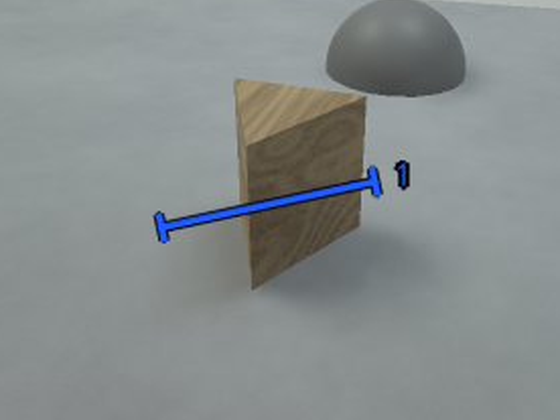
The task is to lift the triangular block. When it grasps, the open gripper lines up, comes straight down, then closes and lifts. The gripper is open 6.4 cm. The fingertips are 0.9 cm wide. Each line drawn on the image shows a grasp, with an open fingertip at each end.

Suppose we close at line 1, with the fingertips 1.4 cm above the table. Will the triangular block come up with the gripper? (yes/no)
yes
